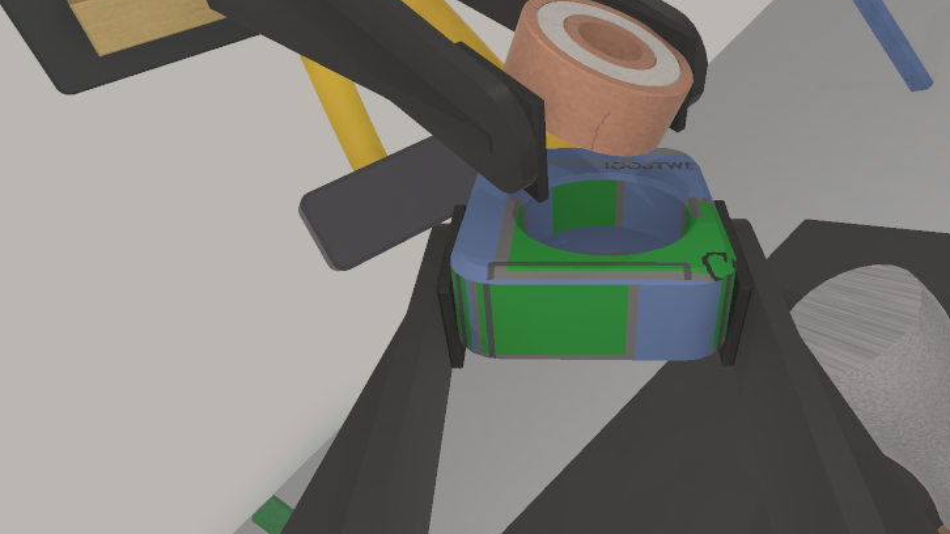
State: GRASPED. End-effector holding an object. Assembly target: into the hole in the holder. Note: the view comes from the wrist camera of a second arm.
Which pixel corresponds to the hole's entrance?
(604, 209)
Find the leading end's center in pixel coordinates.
(584, 101)
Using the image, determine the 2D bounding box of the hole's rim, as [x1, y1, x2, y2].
[519, 175, 691, 251]
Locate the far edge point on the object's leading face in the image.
(590, 66)
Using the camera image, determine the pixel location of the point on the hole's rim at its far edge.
(604, 174)
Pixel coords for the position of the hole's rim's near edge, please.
(605, 252)
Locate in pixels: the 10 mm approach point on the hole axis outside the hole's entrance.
(606, 154)
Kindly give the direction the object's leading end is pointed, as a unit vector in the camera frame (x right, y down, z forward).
[-0.34, 0.68, 0.66]
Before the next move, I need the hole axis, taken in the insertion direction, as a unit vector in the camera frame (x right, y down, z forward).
[0.02, 0.84, 0.53]
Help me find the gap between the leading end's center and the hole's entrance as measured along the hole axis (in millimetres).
17
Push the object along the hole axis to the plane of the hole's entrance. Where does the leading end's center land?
(583, 191)
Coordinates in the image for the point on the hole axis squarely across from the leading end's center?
(607, 115)
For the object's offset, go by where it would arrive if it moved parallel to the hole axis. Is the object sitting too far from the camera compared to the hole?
Yes
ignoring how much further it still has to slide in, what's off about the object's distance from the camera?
it's too far
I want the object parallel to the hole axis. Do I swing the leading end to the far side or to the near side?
Near side
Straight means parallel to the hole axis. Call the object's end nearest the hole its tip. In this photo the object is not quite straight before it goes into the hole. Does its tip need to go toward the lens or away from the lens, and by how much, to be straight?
Toward the lens, 10°
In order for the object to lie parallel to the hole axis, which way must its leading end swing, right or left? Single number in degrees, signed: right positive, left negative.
+22
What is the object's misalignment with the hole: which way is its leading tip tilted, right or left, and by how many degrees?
Left, 22 degrees
